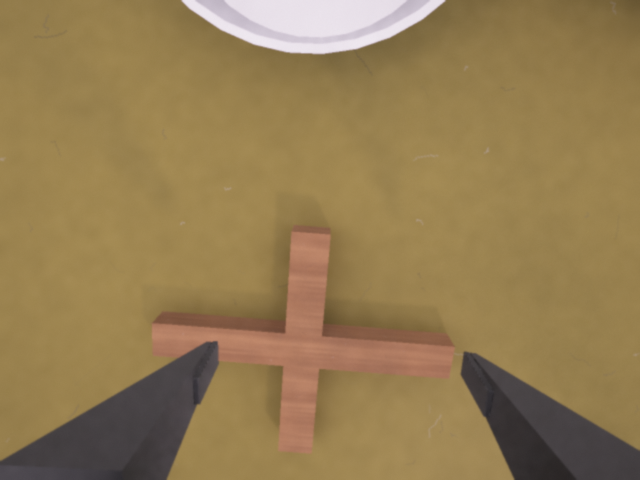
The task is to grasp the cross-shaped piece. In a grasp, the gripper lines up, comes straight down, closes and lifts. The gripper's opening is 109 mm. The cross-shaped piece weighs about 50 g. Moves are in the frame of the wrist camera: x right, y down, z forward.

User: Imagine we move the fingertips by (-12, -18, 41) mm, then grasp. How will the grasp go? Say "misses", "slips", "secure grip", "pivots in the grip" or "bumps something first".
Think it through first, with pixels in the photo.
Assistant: Open fingertips: (215, 298) and (413, 306)
Their height above the table: 7 mm
Way in: clear.
The fingers overlap it by 8 mm from their tips.
Width at the pads: 20 mm
Once gripped, the pads press on it head-on.
Weight: about 50 g
Center of mass: (303, 344), 26 mm horizontally from the middle of where it's gripped
The pads can hold that.
Answer: secure grip

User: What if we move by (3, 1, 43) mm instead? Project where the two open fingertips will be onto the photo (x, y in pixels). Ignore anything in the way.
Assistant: (243, 332) and (440, 340)

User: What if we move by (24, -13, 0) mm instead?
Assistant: (271, 322) and (515, 333)

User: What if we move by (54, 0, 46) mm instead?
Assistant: (335, 330) and (529, 338)
